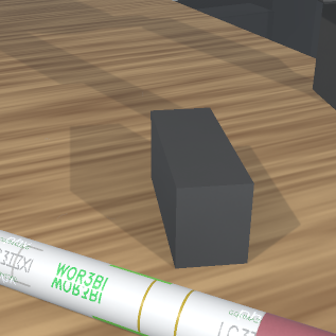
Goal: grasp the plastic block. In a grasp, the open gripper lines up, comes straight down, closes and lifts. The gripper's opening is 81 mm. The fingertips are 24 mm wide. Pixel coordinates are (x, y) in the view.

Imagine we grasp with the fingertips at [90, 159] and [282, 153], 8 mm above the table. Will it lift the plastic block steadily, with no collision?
Yes.
